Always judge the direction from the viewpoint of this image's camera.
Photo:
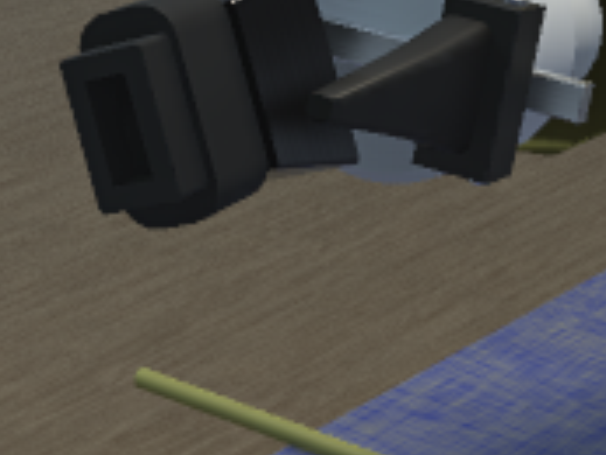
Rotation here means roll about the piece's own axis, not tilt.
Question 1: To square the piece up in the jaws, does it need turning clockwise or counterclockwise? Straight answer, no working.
clockwise
